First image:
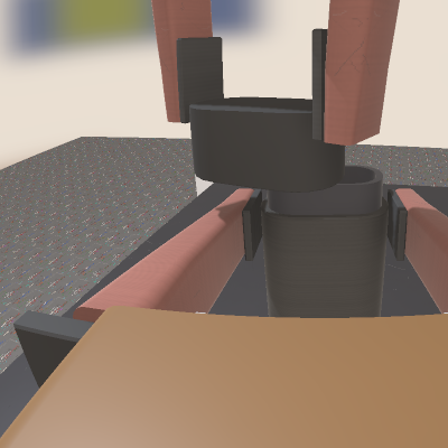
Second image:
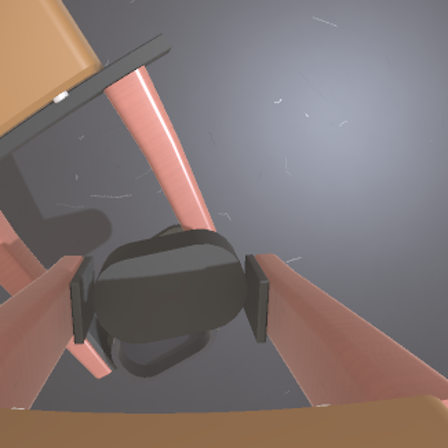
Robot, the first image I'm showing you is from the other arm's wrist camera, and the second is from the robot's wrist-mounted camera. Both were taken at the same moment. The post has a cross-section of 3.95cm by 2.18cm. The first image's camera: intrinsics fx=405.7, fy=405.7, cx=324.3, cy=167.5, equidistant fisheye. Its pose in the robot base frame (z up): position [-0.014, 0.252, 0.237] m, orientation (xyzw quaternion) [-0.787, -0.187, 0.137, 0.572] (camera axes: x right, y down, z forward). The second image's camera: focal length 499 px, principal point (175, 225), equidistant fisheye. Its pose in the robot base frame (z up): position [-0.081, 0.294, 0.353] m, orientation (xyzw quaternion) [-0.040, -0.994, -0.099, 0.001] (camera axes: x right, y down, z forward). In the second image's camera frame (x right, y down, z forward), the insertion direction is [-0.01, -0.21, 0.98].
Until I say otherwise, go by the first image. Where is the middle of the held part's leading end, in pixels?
(267, 172)
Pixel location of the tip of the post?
(324, 174)
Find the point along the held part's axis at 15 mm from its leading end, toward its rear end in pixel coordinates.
(265, 120)
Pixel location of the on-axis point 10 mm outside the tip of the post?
(324, 145)
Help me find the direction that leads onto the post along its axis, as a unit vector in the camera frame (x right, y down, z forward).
[0.00, 0.96, 0.29]
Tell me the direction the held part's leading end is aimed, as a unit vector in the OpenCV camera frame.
[0.00, 0.96, 0.29]
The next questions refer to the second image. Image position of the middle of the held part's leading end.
(169, 274)
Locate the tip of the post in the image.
(163, 342)
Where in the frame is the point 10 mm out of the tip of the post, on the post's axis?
(163, 355)
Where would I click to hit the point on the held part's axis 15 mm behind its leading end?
(169, 290)
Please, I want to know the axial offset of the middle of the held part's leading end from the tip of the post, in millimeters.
7.9 mm
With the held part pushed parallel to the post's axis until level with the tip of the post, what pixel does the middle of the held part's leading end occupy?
(169, 267)
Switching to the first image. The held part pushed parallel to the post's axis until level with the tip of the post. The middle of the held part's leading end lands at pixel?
(268, 198)
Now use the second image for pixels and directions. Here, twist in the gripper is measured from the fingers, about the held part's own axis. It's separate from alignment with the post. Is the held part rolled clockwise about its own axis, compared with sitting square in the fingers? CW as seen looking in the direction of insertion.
No
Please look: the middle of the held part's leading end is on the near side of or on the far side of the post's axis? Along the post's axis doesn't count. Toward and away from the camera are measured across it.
Near side
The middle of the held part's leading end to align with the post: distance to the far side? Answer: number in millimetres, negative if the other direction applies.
27.9
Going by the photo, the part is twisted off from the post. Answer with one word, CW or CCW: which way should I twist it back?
CCW
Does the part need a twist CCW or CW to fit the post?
It needs a 20° twist CCW.
